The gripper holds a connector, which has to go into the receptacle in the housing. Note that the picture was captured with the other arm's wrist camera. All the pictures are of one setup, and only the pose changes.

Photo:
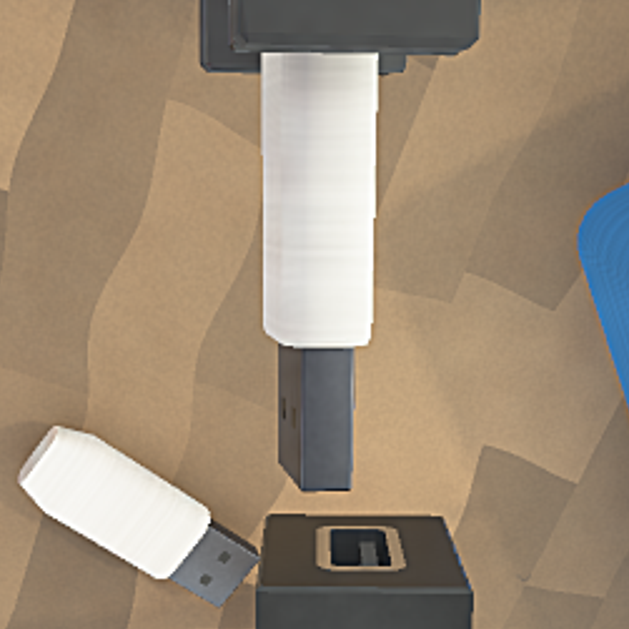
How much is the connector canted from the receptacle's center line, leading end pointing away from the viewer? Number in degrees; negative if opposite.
0.1

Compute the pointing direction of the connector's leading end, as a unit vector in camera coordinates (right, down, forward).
[0.00, 0.95, 0.33]

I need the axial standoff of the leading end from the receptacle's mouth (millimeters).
6.3 mm

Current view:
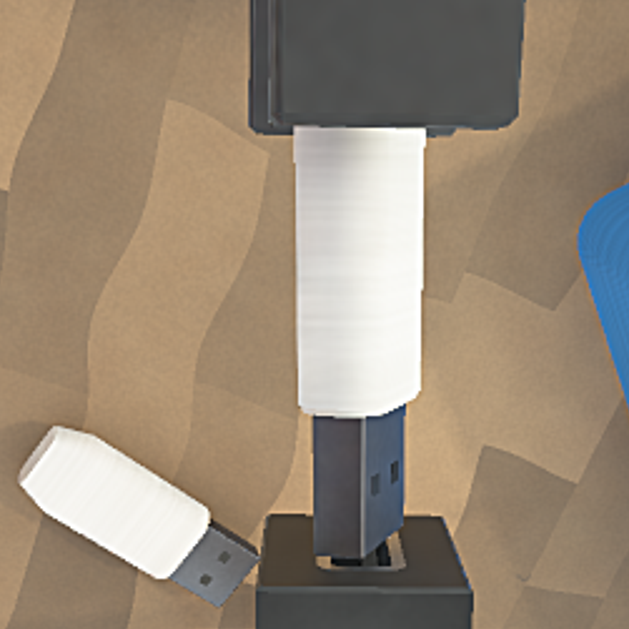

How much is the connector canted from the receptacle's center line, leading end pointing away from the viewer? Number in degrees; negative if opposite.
0.0

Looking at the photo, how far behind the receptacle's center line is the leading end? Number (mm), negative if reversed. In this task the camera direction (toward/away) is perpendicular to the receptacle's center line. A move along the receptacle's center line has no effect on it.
-2.0

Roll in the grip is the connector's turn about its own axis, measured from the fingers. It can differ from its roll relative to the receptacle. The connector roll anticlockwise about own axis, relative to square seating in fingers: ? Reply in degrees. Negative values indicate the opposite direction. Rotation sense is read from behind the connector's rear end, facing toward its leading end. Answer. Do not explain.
-27.2

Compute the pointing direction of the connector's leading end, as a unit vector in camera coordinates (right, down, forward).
[0.02, 0.95, 0.32]

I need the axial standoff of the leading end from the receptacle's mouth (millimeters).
1.1 mm
